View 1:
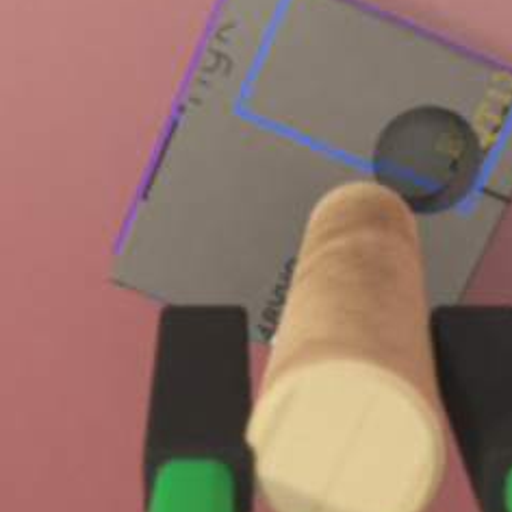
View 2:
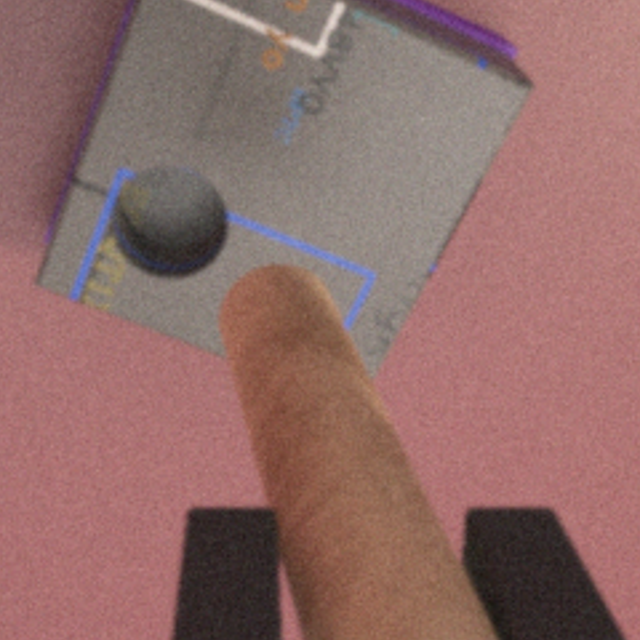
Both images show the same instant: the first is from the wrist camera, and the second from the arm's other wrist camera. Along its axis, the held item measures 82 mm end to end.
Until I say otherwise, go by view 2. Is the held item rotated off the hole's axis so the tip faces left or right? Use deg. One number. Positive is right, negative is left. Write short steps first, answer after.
Tip at (275, 315)
50 mm back along its center line: (347, 509)
If it were straight, that would be at (283, 510)
The difference has a component of 63.9 px right
At about 9.28 px/mm, that's 63.9 / 9.28 = 6.9 mm
Its back end leans asin(6.9 / 50) = 8° that way, so its tip points left
Answer: -8
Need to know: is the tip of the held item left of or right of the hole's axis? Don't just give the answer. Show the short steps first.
Tip at (275, 315), hole at (169, 224)
Gap along the axis ≈ 46.8 mm
Pushed straight in, it lands at (270, 205)
Its miss has a component of 99.8 px right
Scale that way ≈ 5.56 px/mm
Offset = 99.8 / 5.56 = 17.9 mm
Answer: Right
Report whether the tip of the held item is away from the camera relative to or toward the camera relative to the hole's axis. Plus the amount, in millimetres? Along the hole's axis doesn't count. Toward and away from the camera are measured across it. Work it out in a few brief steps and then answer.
View 2: tip at (275, 315), hole at (169, 224)
View 1: tip at (361, 234), hole at (427, 160)
Let g be the gap along the axis, d the offset away from view 2's camera, and s the offset to the right in view 2
s ≈ 18.0 mm
In view 2 it looks 9.8 mm out along the axis: 0.35 g + 0.93 d - 0.11 s = 9.8
In view 1 it looks 0.6 mm out along the axis: 0.24 g - 0.6 d - 0.76 s = 0.6
Solving: g = 47.0 mm, d = -5.0 mm
Answer: Toward, 5.0 mm
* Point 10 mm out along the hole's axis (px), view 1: (436, 170)
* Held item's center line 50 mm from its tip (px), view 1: (353, 335)
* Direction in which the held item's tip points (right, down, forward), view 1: [0.14, -0.24, 0.96]
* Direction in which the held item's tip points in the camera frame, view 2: [-0.14, -0.52, 0.84]
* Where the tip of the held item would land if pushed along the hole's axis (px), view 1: (333, 178)
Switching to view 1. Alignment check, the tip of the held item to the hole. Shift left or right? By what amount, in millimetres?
Right, 18.3 mm
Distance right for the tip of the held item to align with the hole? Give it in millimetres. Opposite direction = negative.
18.3
